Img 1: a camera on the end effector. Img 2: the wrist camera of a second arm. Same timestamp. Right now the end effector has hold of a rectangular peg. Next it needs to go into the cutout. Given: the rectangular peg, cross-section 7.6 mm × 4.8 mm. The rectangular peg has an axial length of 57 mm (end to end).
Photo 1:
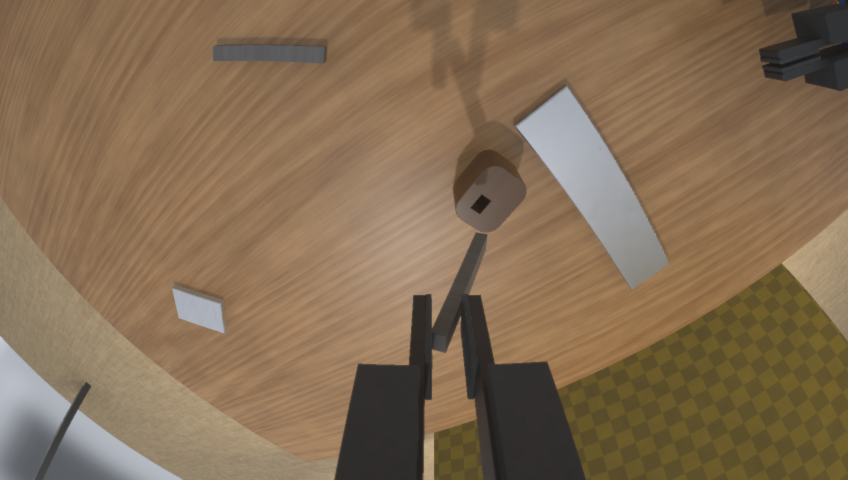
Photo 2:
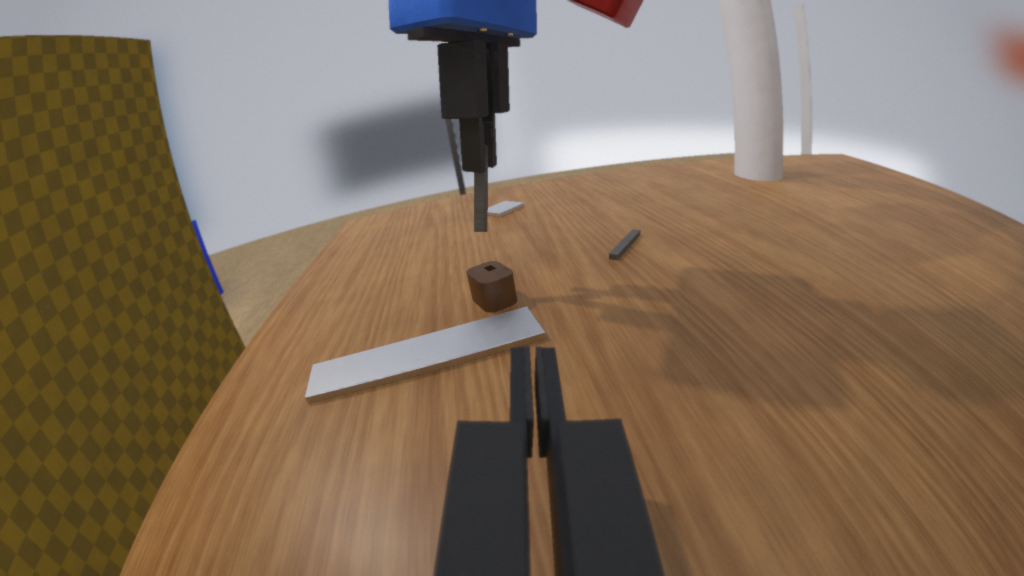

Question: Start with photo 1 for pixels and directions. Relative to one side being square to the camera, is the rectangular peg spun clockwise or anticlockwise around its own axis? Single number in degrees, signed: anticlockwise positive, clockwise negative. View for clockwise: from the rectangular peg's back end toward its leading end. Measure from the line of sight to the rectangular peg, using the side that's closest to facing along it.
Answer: 14
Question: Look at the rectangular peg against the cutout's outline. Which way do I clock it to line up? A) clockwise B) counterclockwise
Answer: A
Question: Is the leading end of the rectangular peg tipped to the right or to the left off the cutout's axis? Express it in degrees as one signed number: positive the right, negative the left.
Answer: 18
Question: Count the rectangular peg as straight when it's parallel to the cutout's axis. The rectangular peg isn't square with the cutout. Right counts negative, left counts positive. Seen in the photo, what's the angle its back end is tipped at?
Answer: 18°
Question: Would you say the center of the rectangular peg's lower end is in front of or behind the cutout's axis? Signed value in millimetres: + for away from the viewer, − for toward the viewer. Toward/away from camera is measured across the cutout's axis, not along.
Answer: 3
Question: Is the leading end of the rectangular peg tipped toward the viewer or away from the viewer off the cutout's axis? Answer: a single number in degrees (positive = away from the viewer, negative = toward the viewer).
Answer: 6
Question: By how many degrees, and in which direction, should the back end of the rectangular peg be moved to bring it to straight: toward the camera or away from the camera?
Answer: 6°, away from the camera
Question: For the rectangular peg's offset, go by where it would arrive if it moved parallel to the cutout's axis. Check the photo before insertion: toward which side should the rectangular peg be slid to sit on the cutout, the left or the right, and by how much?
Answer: The right, 3 mm
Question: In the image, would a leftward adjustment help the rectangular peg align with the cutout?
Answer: No
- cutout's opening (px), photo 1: (480, 204)
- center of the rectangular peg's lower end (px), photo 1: (481, 240)
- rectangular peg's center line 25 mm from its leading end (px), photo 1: (466, 277)
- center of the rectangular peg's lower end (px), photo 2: (480, 231)
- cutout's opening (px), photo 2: (489, 268)
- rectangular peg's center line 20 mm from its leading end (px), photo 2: (480, 201)
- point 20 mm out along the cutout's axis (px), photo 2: (484, 240)
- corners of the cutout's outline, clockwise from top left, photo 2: (483, 267), (490, 264), (496, 268), (488, 271)
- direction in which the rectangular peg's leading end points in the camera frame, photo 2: [-0.01, 0.98, 0.19]
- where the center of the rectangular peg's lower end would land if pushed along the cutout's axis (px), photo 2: (487, 266)
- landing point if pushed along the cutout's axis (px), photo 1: (474, 210)
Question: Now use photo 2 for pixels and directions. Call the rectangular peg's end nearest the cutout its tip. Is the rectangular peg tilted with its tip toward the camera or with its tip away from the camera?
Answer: It's tilted 15° with its tip toward the camera.
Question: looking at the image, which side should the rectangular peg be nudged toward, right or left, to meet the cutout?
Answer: right
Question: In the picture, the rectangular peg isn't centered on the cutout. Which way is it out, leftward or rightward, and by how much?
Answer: Leftward, 1 mm
